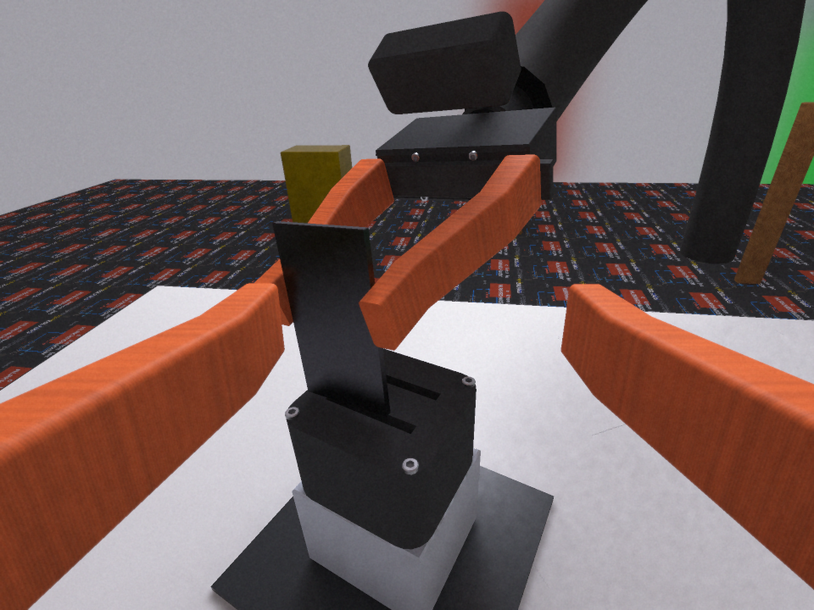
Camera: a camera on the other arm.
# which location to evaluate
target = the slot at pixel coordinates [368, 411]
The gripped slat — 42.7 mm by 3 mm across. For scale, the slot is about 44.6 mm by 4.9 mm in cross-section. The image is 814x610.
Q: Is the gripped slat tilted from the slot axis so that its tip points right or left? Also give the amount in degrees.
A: right, 1°
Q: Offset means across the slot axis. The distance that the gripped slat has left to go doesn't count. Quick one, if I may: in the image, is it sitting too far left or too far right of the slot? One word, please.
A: left
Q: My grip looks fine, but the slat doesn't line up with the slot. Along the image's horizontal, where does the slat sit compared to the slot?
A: To the left of it.
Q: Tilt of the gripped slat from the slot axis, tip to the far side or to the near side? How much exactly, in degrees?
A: near side, 6°
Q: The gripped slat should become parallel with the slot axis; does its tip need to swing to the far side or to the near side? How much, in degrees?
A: far side, 6°
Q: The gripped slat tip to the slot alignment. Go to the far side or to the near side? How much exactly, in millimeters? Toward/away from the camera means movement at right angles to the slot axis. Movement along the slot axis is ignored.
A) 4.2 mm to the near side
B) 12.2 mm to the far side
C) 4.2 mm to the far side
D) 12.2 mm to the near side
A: A
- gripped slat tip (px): (347, 401)
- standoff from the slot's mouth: 3.8 mm
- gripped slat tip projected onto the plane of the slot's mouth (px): (348, 408)
